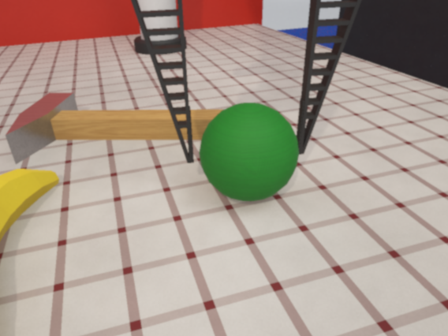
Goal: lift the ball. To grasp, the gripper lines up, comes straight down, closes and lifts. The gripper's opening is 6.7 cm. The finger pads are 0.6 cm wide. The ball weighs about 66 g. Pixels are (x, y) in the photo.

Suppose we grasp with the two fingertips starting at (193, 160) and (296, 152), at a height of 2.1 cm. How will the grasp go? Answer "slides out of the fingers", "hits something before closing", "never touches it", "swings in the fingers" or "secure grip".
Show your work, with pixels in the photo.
Way in: clear.
The fingers overlap it by 3.7 cm from their tips.
Width at the pads: 5.7 cm
Once gripped, the pads press on it about 10° from head-on.
Weight: about 66 g
Center of mass: (248, 152), 1.0 cm horizontally from the middle of where it's gripped
The pads can hold that.
Answer: secure grip
